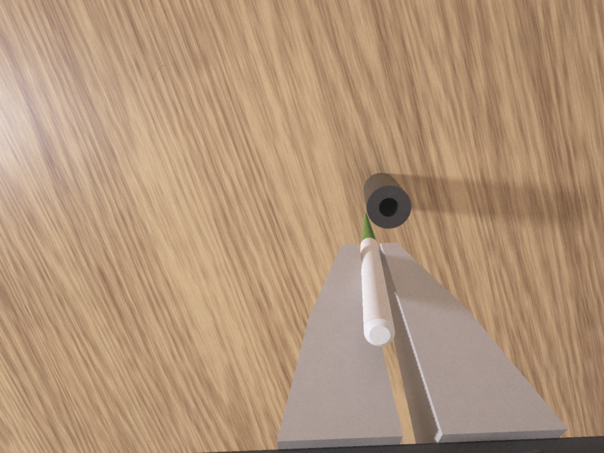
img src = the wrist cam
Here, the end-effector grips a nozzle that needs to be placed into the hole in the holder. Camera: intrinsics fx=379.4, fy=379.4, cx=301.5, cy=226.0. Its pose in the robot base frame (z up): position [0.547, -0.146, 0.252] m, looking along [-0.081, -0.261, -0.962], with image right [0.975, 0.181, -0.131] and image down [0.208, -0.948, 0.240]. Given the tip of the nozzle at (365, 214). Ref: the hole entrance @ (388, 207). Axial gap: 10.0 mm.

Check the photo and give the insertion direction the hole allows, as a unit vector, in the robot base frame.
[0.00, 0.00, -1.00]
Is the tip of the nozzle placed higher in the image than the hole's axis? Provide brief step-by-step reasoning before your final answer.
Leading end at (365, 214), hole at (388, 207)
Gap along the axis ≈ 10.0 mm
Pushed straight in, it lands at (364, 209)
Its miss has a component of 3.0 px toward the bottom of the picture
Scale that way ≈ 1.95 px/mm
Offset = 3.0 / 1.95 = 1.5 mm
So: no
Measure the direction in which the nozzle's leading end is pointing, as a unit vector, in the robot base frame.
[0.00, 0.01, -1.00]
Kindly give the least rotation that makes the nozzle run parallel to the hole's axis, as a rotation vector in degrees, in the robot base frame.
[0, 0, 0]
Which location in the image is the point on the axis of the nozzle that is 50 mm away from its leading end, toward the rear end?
(369, 244)
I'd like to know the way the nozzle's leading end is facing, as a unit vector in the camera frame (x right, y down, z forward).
[0.14, -0.24, 0.96]
